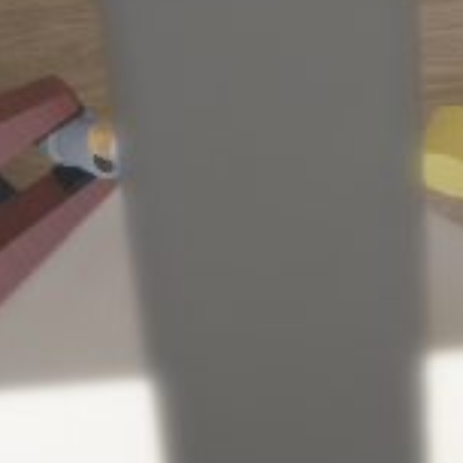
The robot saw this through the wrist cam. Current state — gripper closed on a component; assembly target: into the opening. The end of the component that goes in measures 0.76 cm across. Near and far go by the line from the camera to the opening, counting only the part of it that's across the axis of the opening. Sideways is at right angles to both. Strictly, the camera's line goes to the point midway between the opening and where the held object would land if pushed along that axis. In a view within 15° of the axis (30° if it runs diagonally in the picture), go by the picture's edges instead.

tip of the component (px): (101, 138)
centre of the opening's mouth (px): (109, 154)
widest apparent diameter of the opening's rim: 37 px
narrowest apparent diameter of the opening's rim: 31 px
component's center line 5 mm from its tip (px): (112, 141)
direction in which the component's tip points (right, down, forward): [-0.52, -0.13, 0.84]
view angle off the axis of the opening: 33°
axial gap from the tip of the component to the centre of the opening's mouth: 1.5 mm
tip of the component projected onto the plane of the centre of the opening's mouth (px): (97, 136)

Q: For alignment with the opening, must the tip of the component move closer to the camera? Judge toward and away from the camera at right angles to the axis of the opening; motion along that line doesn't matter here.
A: no

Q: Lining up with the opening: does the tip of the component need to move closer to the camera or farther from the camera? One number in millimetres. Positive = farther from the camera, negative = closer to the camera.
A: 4.8

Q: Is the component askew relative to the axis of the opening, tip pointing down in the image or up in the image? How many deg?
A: Hard to tell from this view: probably between 8° up and 22° down. I'd look again from closer, or from another side.

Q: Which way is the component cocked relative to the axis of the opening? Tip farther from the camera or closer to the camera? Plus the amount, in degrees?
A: Unclear from this view: probably between 18° closer and 18° farther. I'd look again from closer, or from another side.
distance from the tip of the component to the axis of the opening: 5.4 mm
